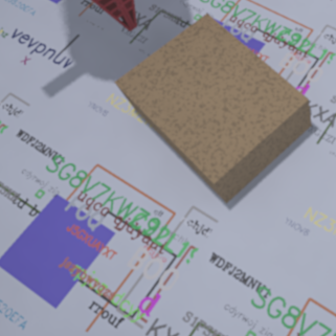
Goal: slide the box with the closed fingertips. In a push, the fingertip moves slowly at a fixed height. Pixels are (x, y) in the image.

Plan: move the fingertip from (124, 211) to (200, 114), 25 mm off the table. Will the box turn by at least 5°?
No.
